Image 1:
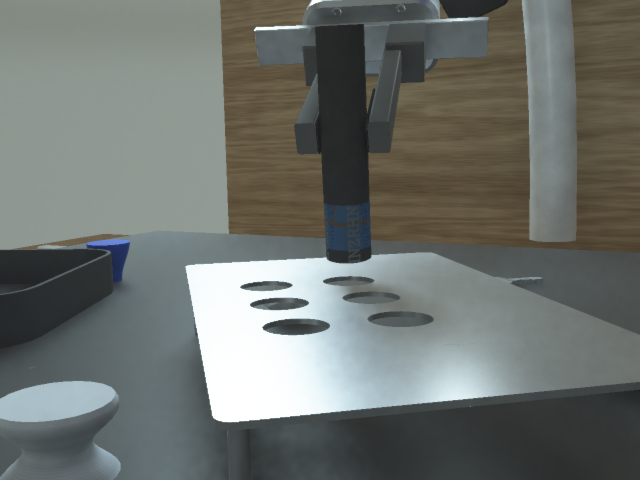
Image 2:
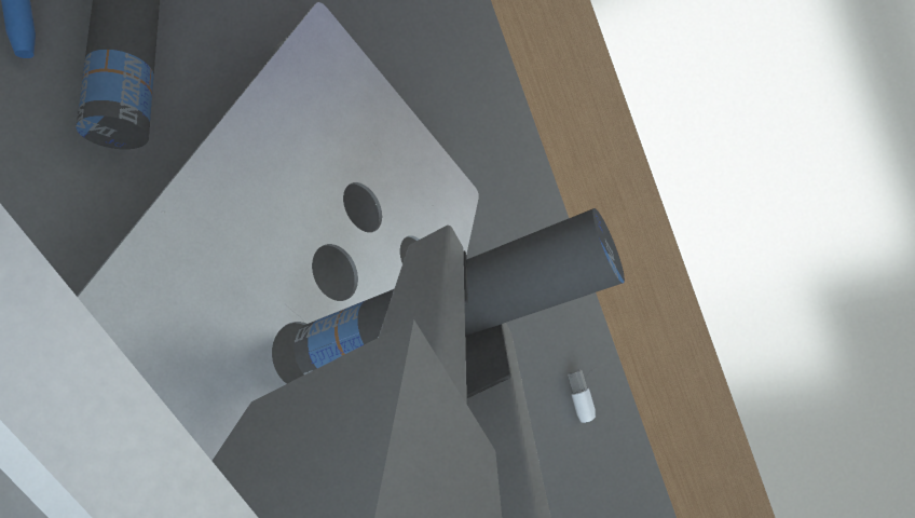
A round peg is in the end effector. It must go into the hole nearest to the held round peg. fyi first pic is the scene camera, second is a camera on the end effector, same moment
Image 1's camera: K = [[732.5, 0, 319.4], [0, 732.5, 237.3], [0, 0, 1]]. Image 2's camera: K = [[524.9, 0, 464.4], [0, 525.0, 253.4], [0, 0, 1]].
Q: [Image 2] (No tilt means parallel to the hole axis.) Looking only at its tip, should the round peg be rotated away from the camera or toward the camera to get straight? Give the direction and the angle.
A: Away from the camera, 7.8°
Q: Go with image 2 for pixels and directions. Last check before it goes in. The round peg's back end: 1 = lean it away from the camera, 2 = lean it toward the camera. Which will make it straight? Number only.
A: 2
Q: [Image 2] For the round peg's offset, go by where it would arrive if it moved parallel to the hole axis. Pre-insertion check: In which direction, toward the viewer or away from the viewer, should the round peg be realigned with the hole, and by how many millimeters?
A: Away from the viewer, 2 mm
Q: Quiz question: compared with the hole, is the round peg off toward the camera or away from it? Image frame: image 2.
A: Toward it
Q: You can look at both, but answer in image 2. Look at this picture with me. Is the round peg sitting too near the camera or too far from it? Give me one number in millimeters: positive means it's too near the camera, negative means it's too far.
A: +2 mm
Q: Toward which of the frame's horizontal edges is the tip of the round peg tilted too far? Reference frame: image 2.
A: Toward the bottom edge
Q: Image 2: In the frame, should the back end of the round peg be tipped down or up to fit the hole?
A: down
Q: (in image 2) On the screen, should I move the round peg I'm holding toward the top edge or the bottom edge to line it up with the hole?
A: top
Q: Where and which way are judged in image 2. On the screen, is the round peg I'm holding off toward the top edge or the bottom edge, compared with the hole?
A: bottom
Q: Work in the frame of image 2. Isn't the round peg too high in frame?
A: No
